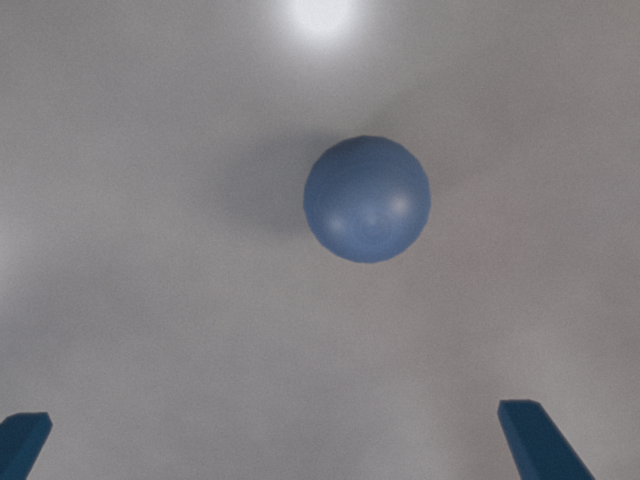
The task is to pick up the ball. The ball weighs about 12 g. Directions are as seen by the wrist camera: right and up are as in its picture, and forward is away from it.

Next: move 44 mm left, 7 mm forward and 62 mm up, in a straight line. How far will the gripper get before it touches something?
All the way
